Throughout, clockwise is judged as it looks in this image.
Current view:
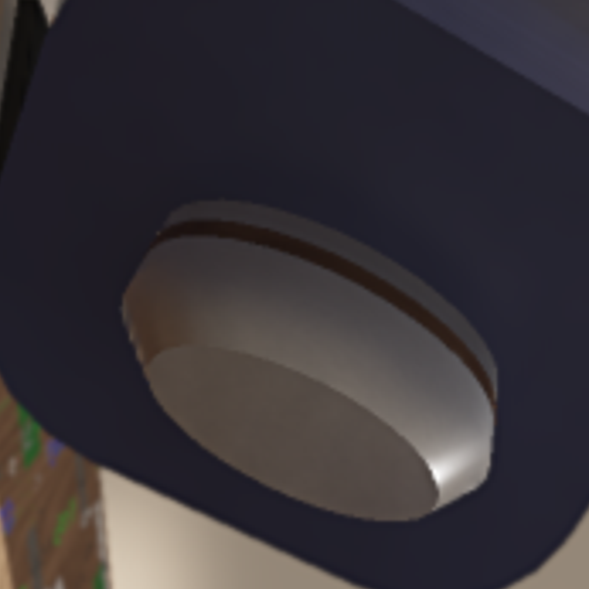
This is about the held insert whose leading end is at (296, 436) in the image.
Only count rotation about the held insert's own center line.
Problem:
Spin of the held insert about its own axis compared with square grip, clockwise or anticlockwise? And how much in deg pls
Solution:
clockwise, 26.6 deg
